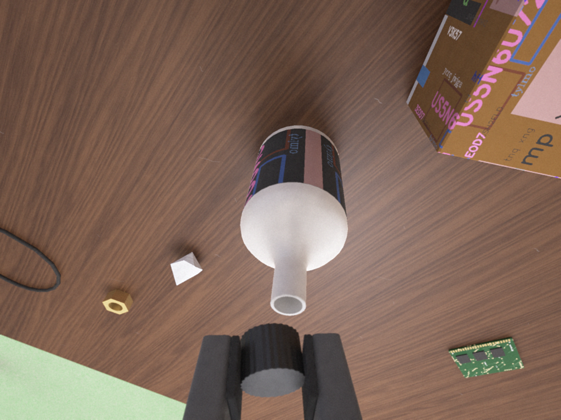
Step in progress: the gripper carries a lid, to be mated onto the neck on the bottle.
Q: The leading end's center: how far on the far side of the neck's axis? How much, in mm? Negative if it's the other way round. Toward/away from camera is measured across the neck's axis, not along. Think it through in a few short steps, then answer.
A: Leading end at (269, 339), neck at (288, 305)
Gap along the axis ≈ 13.2 mm
Pushed straight on, it lands at (273, 303)
Its miss has a component of 0.4 px toward the camera
Scale that way ≈ 1.73 px/mm
Offset = 0.4 / 1.73 = 0.2 mm
So: -0.2
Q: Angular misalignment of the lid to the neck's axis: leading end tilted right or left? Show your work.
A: Leading end at (269, 339)
10 mm back along its center line: (272, 371)
If it were straight, that would be at (266, 371)
The difference has a component of 6.2 px right
At about 3.46 px/mm, that's 6.2 / 3.46 = 1.8 mm
Its rear end leans asin(1.8 / 10) = 10° that way, so its leading end points left
So: Left
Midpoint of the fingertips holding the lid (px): (271, 352)
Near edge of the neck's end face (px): (289, 294)
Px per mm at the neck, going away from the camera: 1.7
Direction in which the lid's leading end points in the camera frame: [-0.09, -0.63, 0.77]
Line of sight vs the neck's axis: 55°
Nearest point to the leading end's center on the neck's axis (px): (285, 341)
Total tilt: 10°
